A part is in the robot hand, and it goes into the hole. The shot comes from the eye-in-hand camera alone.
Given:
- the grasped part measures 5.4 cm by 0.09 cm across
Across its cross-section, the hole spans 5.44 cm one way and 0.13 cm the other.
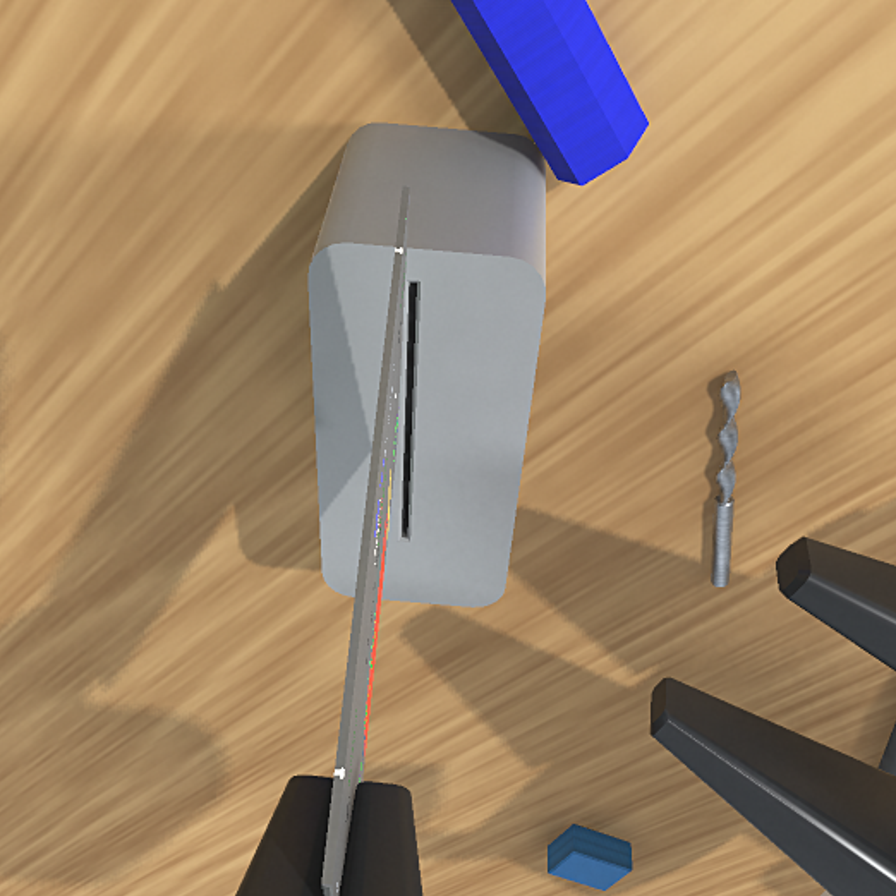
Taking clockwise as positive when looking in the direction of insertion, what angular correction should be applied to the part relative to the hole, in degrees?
-2°
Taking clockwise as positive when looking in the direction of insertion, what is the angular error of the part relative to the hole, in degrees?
2°
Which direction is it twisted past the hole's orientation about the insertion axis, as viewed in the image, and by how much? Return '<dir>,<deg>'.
clockwise,2
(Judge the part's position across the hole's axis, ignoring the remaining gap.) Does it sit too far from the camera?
No.
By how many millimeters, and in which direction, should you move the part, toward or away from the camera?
26.4 mm away from the camera
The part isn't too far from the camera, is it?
No, it isn't.
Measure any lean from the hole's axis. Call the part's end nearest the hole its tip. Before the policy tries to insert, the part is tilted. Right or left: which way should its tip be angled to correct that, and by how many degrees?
Right, 2 degrees
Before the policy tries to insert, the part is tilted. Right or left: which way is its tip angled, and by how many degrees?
Left, 2 degrees
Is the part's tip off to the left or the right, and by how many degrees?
The left, 2°
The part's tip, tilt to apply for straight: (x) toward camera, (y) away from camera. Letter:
y
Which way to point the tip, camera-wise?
Away from the camera.
